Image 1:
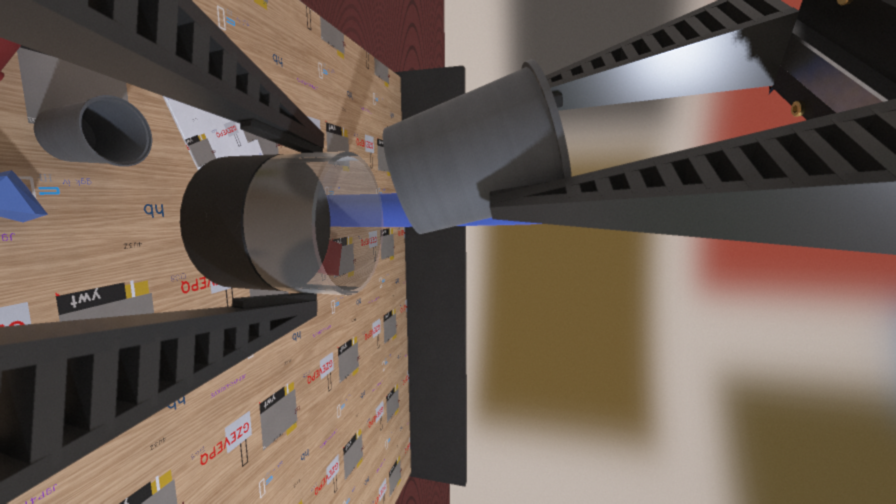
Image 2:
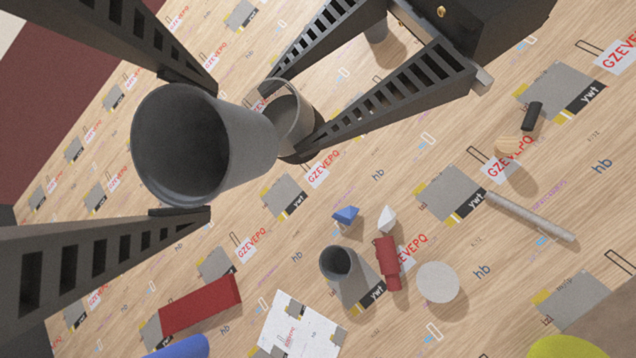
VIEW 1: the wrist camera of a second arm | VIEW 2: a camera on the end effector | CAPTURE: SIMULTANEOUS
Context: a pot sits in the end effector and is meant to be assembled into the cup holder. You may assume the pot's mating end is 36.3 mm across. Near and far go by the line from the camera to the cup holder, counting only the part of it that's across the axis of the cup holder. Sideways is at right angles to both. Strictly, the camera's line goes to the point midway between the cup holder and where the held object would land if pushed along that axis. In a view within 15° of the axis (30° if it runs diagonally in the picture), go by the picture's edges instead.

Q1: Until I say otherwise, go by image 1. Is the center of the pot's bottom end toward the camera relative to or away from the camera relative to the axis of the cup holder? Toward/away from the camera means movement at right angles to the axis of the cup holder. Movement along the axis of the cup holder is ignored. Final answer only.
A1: away
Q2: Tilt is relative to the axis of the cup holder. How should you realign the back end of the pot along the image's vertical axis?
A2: Tilt it down
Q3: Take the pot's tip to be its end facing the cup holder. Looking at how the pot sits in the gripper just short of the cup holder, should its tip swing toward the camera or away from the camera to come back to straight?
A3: Its tip should swing 9° away from the camera.
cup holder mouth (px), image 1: (353, 224)
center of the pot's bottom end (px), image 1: (404, 181)
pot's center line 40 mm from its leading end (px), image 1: (521, 143)
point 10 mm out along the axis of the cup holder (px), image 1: (384, 224)
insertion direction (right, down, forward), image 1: [-0.97, -0.03, 0.26]
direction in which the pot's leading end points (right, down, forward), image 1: [-0.95, 0.28, 0.13]
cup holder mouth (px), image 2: (266, 111)
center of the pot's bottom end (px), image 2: (247, 144)
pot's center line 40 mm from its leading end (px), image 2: (194, 147)
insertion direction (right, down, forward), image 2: [0.38, 0.18, 0.91]
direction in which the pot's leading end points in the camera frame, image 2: [0.28, -0.14, 0.95]
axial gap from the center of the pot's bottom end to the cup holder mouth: 9.6 mm
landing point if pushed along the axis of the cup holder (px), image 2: (258, 149)
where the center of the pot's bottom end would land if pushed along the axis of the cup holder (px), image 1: (378, 182)
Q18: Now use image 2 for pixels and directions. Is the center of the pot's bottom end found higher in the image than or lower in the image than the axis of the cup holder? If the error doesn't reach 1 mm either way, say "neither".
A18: lower
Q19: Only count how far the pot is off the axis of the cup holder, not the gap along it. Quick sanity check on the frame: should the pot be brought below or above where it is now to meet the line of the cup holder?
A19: Above
